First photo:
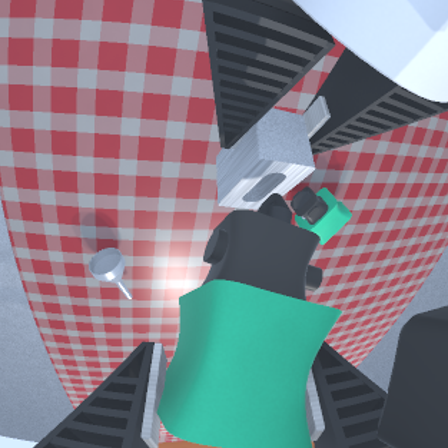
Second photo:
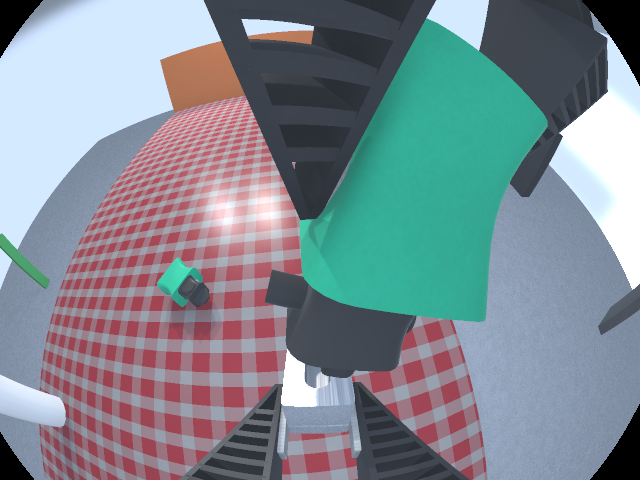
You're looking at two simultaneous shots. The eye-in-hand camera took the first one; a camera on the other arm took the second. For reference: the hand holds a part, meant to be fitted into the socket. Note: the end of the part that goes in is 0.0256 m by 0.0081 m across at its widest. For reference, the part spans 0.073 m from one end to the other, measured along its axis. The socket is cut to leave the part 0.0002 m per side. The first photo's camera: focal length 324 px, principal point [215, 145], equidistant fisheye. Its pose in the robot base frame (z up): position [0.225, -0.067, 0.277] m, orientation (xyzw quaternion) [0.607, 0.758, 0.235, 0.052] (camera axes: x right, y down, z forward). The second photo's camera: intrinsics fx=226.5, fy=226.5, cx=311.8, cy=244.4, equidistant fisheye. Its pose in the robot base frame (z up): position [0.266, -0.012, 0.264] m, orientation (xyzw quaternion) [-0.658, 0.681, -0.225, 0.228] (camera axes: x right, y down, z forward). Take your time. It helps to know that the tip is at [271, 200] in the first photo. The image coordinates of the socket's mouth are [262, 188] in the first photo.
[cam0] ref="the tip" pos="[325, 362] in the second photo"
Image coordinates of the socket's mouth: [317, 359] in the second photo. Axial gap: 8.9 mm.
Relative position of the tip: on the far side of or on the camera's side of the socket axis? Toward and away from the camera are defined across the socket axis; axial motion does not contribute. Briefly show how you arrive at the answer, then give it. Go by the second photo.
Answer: The second photo: tip at [325, 362], socket at [317, 359]
The first photo: tip at [271, 200], socket at [262, 188]
Let g be the gap along the axis, d the offset away from the second photo's camera, and s the offset to the right in the second photo
s ≈ 2.7 mm
In the second photo it looks -1.0 mm out along the axis: 0.66 g + 0.75 d - 0.02 s = -1.0
In the first photo it looks 4.2 mm out along the axis: 0.91 g + 0.36 d - 0.22 s = 4.2
Solving: g = 8.8 mm, d = -9.0 mm
Answer: Camera's side

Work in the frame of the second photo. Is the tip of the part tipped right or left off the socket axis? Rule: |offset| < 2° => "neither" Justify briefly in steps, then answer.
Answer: Tip at [325, 362]
50 mm back along its center line: [391, 197]
If it were straight, that would be at [324, 187]
The difference has a component of 68.5 px right
At about 4.63 px/mm, that's 68.5 / 4.63 = 14.8 mm
Its rear end leans asin(14.8 / 50) = 17° that way, so its tip points left
Answer: Left

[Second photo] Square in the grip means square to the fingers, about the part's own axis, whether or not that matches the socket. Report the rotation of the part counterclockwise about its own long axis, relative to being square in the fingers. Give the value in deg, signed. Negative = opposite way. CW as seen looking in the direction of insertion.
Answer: -20

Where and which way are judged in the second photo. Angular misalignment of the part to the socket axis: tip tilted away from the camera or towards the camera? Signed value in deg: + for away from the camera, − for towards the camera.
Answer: -2
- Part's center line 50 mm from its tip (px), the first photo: [237, 348]
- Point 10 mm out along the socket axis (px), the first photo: [265, 213]
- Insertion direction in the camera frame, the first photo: [-0.03, -0.84, 0.55]
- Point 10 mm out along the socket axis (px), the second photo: [316, 339]
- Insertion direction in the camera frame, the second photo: [0.03, 0.94, 0.34]
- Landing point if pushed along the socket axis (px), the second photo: [325, 379]
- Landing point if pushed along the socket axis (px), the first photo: [268, 177]

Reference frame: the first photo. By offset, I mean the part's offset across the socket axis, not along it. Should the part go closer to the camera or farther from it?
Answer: Farther

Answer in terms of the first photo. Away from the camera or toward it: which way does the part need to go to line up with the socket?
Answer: away

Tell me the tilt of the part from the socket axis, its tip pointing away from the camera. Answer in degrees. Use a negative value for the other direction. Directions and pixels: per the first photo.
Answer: 8

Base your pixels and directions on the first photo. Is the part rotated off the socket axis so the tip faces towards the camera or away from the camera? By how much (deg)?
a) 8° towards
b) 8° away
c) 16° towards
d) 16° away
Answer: b
